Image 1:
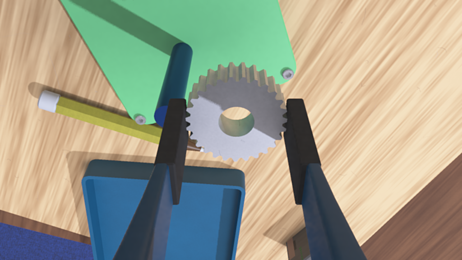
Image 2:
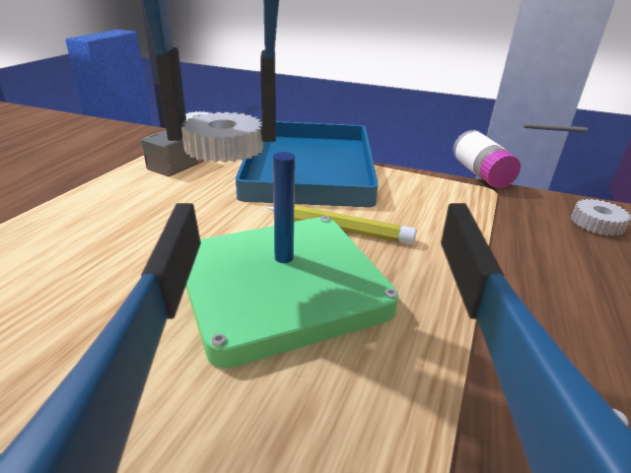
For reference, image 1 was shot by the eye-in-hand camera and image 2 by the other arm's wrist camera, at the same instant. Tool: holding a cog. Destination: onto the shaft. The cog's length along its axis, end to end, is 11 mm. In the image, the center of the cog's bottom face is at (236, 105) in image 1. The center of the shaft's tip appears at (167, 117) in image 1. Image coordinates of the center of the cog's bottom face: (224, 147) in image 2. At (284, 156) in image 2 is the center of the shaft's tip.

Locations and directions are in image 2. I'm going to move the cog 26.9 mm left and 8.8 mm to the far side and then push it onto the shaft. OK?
Not yet. That move goes the wrong way. Shift the cog 26.9 mm right and 8.8 mm to the far side. Then guide it straight on.
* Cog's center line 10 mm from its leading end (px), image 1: (236, 121)
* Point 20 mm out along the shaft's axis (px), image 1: (160, 149)
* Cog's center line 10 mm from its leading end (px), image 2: (222, 125)
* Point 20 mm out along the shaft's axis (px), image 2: (284, 114)
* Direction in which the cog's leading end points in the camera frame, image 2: [-0.04, 0.84, 0.53]
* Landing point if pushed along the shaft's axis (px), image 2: (225, 164)
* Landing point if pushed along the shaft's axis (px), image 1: (235, 94)
